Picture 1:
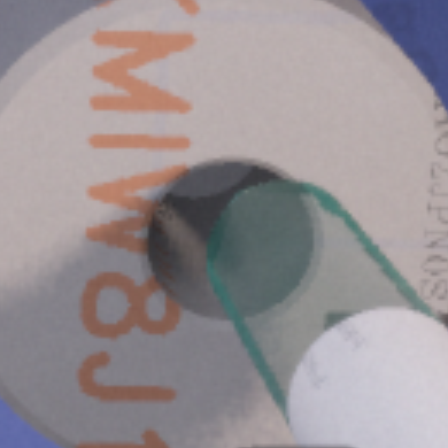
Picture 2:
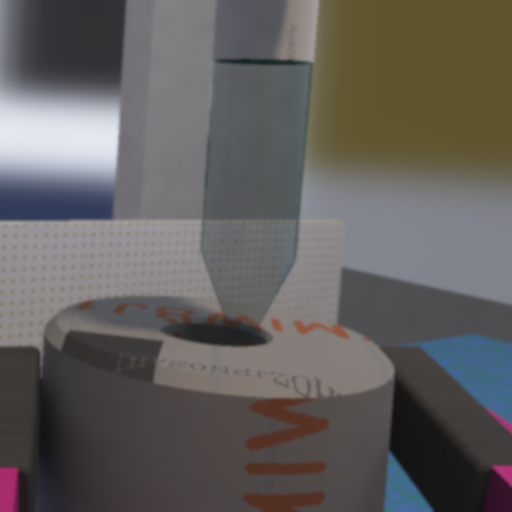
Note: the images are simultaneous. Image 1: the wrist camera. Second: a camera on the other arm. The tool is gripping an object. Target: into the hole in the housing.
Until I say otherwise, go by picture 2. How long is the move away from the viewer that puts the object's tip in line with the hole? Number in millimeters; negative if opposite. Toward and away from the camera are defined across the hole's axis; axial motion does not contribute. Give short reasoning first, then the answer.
Picture 2: leading end at (241,334), hole at (213,330)
Picture 1: leading end at (248,205), hole at (231,245)
Let g be the gap along the axis, d the offset away from picture 2's camera, and s the offset to the right in picture 2
s ≈ 5.2 mm
In picture 2 it looks 0.0 mm out along the axis: 0.97 g + 0.22 d = 0.0
In picture 1 it looks 3.3 mm across the axis (right is positive): -0.93 d + 0.36 s = 3.3
Solving: g = 0.3 mm, d = -1.5 mm
Answer: 1.5
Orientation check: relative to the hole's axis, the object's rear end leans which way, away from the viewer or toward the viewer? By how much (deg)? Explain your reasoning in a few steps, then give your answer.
If it were straight, the object would be seen about 77° from end-on
It's seen about 71° from end-on
Its rear end leans 77 - 71 = 6° toward the viewer, so its leading end points away from the viewer
Answer: toward, 6°
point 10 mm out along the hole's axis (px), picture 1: (241,278)
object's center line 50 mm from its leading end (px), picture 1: (384,403)
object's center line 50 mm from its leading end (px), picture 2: (262,55)
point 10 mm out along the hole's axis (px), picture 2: (216,277)
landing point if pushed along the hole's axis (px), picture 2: (241,335)
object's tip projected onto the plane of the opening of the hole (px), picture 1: (248,204)
